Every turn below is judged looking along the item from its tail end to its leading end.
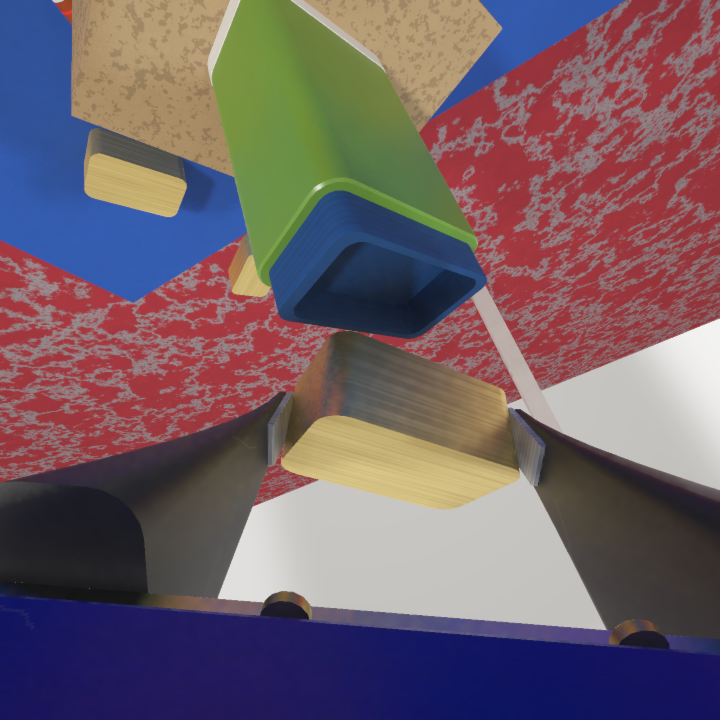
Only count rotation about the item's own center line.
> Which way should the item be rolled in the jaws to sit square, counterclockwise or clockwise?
Counterclockwise
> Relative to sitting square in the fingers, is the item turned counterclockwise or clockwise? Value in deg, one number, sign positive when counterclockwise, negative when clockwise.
-25
